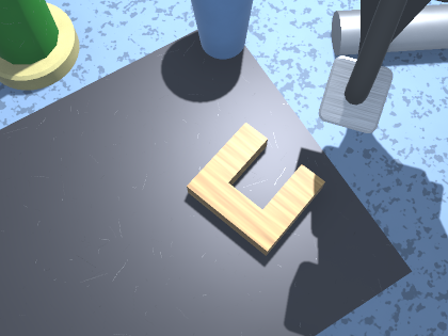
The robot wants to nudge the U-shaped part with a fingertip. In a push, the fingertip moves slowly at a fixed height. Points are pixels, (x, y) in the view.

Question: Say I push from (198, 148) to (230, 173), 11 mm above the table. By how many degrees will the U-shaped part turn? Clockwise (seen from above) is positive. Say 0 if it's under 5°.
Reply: 0
